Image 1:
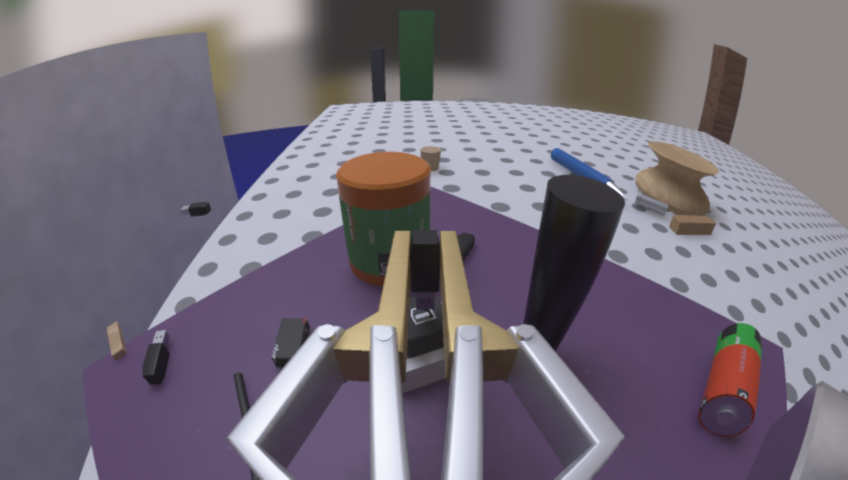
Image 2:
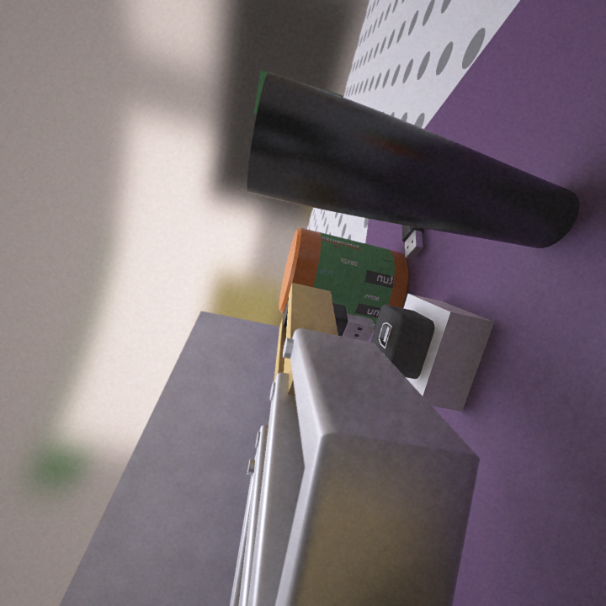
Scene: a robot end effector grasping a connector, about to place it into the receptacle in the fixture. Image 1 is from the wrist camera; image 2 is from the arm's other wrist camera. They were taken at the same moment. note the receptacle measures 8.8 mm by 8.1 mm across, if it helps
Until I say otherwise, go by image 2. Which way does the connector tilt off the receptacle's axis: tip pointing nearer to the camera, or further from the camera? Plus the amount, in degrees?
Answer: 0°
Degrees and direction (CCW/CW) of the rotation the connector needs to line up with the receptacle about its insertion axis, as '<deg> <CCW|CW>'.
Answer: 23 CCW
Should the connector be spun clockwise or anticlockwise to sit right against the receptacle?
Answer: anticlockwise
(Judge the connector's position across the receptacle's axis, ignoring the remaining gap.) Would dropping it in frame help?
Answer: Yes
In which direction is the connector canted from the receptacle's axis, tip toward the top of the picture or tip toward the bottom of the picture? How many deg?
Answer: 0°
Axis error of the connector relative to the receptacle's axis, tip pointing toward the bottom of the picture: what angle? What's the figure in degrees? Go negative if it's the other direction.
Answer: 0
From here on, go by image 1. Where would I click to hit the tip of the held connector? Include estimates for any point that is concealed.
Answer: (425, 304)
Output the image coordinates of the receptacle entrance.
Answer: (422, 314)
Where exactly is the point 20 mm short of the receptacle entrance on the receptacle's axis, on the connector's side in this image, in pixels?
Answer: (421, 281)
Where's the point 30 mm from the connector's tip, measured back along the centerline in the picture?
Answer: (425, 249)
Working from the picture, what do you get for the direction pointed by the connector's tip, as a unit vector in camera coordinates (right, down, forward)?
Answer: [0.00, 0.83, 0.56]
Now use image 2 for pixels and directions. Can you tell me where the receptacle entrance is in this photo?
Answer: (384, 334)
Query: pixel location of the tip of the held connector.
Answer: (369, 329)
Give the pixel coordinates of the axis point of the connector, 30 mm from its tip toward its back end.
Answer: (299, 314)
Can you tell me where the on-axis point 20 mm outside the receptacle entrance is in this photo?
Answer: (339, 324)
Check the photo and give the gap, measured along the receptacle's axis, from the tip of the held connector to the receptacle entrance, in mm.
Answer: 7.2 mm
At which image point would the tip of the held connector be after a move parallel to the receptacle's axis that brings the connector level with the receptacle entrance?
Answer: (386, 332)
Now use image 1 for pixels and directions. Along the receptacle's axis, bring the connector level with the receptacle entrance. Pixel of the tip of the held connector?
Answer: (425, 315)
